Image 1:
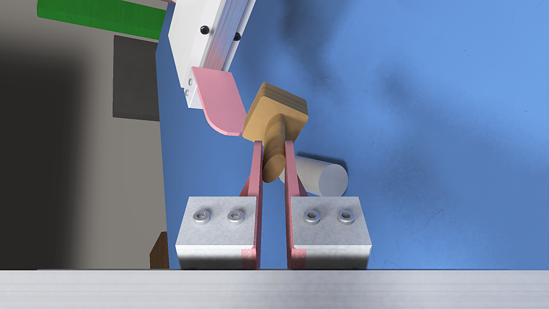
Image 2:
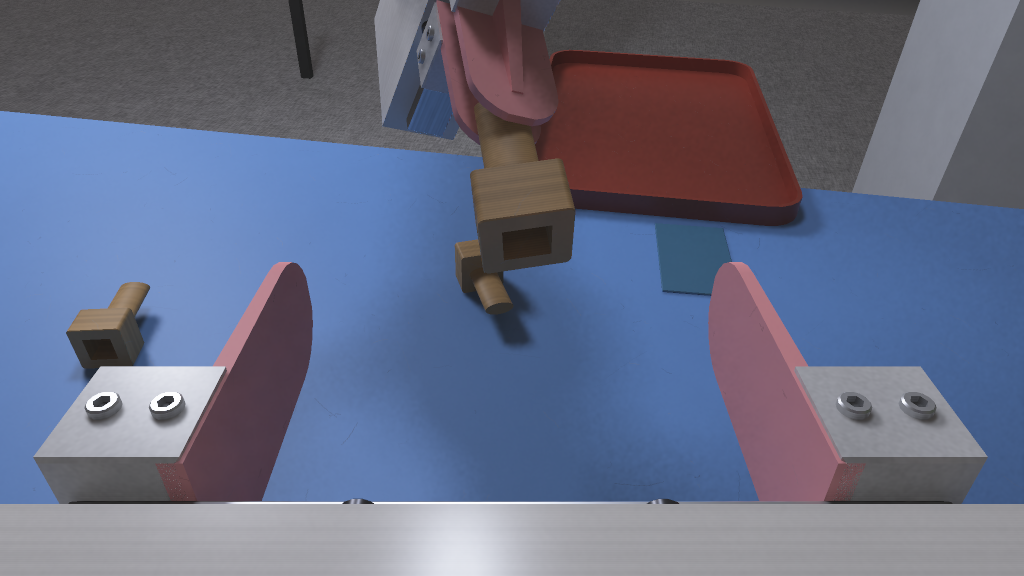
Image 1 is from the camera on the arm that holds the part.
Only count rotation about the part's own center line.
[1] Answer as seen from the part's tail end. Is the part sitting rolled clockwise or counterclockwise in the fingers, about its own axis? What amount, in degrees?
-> Clockwise, 26°

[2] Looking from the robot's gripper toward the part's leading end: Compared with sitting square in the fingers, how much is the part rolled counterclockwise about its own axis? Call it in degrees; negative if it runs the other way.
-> -26

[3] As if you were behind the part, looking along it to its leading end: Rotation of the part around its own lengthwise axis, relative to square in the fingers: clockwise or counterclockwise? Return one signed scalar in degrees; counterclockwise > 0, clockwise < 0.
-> -26
